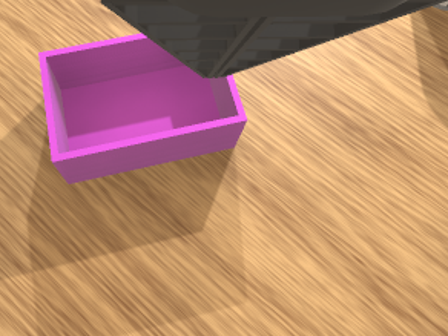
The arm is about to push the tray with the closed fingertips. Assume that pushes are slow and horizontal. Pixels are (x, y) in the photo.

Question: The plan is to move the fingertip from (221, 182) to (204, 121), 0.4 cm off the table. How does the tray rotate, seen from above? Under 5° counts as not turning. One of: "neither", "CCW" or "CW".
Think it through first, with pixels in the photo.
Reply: In the photo, it goes mostly up.
The center of mass is at (141, 105). Projected to the push's height, it's at (142, 114).
The push's line passes right of the center of mass.
Pushing up, right of the center of mass, turns it counterclockwise.
Answer: CCW
